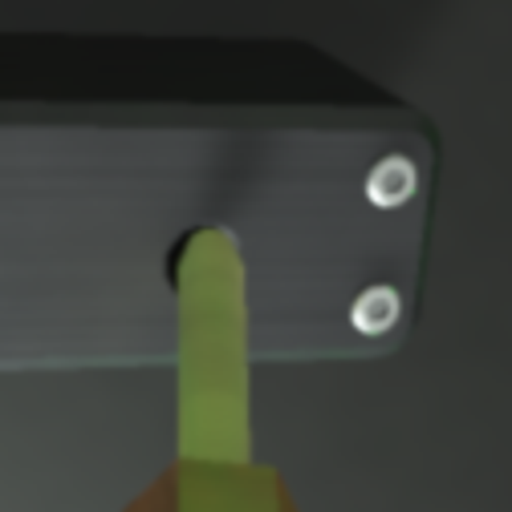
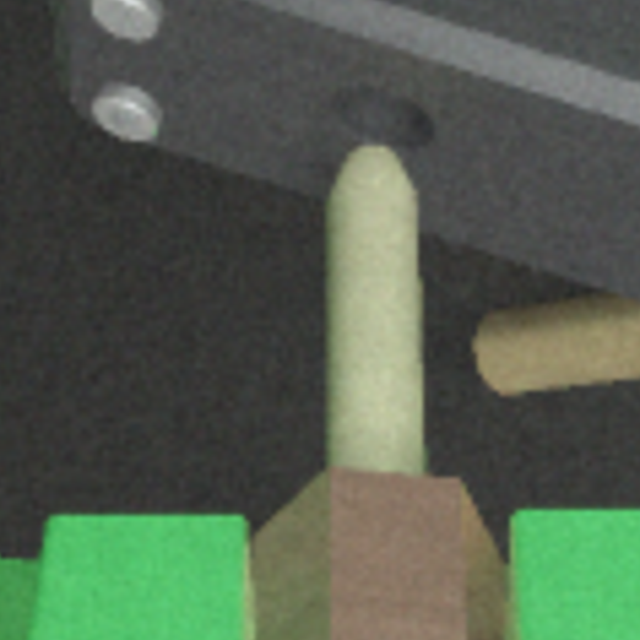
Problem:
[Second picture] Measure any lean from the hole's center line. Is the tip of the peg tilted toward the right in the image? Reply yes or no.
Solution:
no
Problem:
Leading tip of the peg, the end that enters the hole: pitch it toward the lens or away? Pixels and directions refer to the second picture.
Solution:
Toward the lens
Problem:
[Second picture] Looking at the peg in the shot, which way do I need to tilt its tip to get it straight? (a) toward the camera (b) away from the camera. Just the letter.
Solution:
a
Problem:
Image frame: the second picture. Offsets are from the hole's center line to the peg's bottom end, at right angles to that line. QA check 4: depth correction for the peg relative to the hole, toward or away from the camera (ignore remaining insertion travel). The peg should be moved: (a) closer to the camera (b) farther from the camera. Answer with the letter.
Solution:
a
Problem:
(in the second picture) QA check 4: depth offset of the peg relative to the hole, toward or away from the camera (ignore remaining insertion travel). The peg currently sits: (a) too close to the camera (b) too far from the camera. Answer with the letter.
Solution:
b
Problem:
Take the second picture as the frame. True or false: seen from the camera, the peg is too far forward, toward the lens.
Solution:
False
